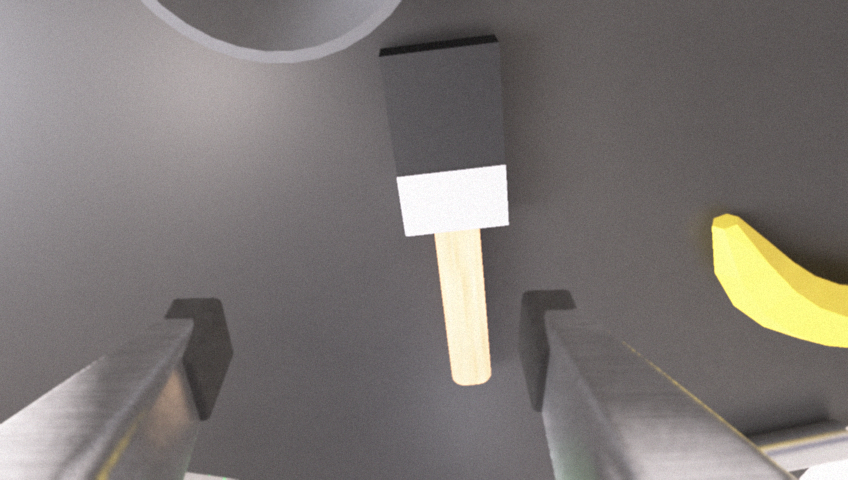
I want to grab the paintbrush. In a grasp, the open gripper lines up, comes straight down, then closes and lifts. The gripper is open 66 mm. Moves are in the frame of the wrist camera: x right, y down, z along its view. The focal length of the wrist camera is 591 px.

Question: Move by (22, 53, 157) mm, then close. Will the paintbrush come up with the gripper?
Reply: No
